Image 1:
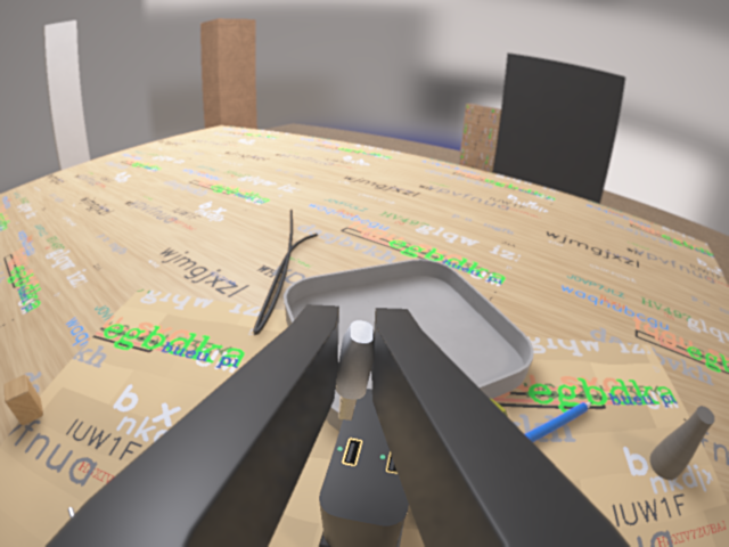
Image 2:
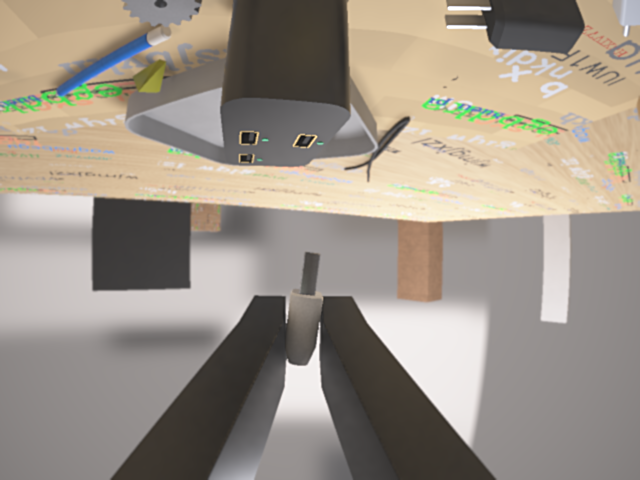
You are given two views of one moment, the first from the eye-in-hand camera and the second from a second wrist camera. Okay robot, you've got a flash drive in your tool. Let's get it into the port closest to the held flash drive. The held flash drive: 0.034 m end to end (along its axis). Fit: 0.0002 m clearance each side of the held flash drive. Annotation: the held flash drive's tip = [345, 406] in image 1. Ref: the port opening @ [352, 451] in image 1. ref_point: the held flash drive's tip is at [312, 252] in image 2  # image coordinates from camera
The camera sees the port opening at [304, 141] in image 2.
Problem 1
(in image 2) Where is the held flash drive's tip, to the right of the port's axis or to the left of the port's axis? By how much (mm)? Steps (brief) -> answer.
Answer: Leading end at [312, 252], port at [304, 141]
Gap along the axis ≈ 35.4 mm
Pushed straight in, it lands at [313, 137]
Its miss has a component of 8.7 px to the right
Scale that way ≈ 3.18 px/mm
Offset = 8.7 / 3.18 = 2.7 mm
Answer: 2.7 mm right

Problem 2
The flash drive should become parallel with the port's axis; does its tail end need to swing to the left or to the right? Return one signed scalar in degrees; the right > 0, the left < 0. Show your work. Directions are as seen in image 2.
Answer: Leading end at [312, 252]
30 mm back along its center line: [299, 349]
If it were straight, that would be at [311, 350]
The difference has a component of 12.4 px to the left
At about 3.28 px/mm, that's 12.4 / 3.28 = 3.8 mm
Its tail end leans asin(3.8 / 30) = 7° that way, so its leading end points to the right
Answer: 7

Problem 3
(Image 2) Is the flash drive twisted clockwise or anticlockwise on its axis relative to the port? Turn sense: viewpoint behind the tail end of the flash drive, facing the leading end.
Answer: anticlockwise

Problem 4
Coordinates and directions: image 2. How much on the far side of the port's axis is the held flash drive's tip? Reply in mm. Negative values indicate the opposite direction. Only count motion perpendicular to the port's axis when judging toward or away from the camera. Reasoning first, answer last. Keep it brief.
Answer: Image 2: leading end at [312, 252], port at [304, 141]
Image 1: leading end at [345, 406], port at [352, 451]
Let g be the gap along the axis, d the offset away from image 2's camera, and s the offset to the right in image 2
s ≈ 2.7 mm
In image 2 it looks 32.4 mm out along the axis: 0.95 g + 0.31 d = 32.4
In image 1 it looks 15.5 mm out along the axis: 0.54 g + 0.84 d = 15.5
Solving: g = 35.5 mm, d = -4.4 mm
Answer: -4.4
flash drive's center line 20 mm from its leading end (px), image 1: [354, 365]
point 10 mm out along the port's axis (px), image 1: [352, 438]
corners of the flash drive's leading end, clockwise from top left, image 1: [340, 392], [353, 393], [351, 420], [338, 419]
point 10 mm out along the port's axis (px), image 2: [303, 171]
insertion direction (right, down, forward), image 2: [0.01, -1.00, 0.02]
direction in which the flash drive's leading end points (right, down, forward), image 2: [0.13, -0.99, 0.03]
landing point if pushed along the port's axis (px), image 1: [345, 460]
